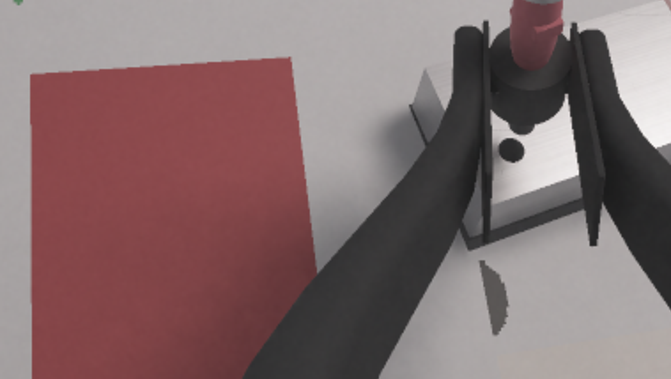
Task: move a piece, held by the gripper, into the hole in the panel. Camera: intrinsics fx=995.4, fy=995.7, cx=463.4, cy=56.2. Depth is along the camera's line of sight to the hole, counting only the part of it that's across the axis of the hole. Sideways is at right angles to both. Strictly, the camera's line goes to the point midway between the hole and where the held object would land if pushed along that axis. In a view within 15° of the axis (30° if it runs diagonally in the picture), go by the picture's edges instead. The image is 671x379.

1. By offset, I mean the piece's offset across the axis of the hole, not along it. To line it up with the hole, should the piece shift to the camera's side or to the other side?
the camera's side

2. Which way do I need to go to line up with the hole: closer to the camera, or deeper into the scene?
Closer to the camera.

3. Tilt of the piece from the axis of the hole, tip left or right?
right

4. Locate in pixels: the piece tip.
(521, 124)

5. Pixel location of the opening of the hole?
(511, 150)

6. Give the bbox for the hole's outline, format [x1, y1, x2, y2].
[498, 137, 524, 162]

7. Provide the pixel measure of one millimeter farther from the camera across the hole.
5.5

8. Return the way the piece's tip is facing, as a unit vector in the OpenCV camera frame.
[-0.02, 0.55, 0.83]

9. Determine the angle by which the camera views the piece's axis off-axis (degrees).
30°

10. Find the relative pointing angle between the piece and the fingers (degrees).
64°

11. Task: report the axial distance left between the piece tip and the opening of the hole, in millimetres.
6.1 mm

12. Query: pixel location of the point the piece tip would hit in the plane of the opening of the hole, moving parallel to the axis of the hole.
(512, 141)
